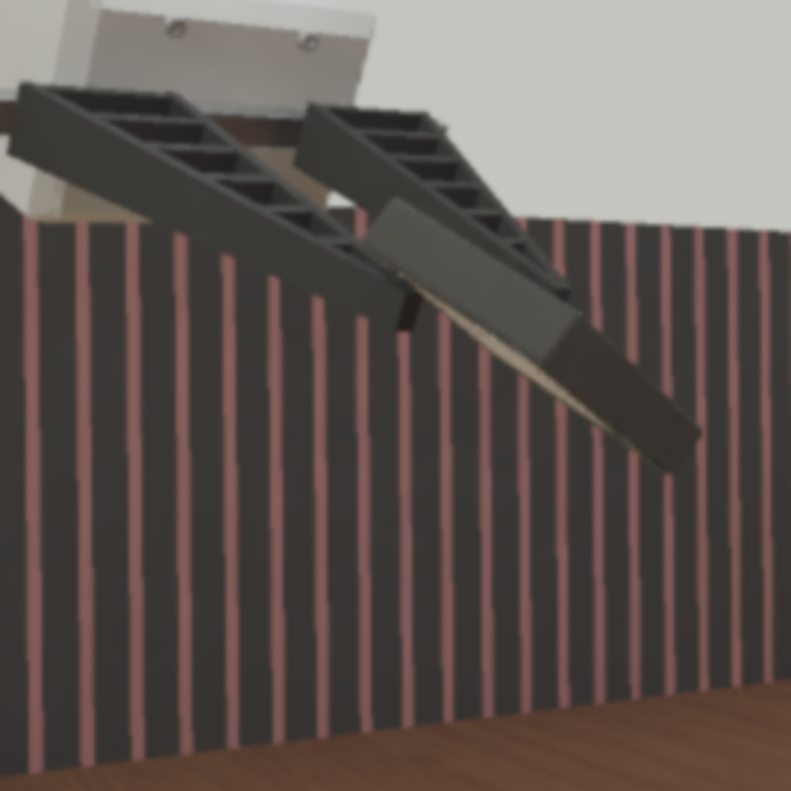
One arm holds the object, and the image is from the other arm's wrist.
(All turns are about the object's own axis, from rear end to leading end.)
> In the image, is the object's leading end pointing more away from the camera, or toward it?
Toward

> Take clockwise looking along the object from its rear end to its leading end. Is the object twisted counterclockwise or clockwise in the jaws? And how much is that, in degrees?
30.6° counterclockwise

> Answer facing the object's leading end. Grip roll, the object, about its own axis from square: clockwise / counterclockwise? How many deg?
30.6° clockwise
